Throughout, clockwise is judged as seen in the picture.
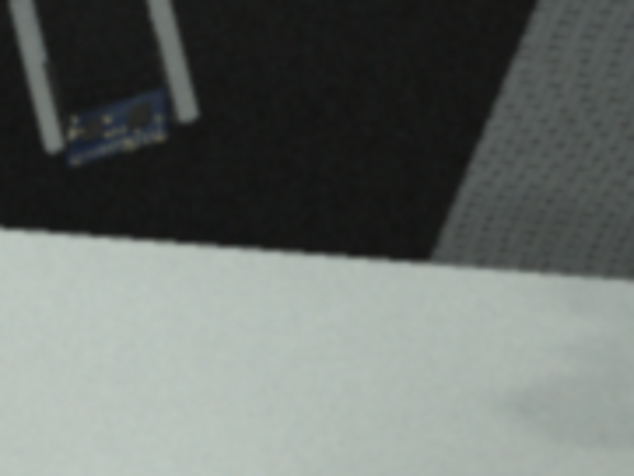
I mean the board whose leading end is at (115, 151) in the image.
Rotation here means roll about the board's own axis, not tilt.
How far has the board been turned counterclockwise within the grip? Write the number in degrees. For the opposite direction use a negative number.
7
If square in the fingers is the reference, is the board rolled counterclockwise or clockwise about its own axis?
counterclockwise
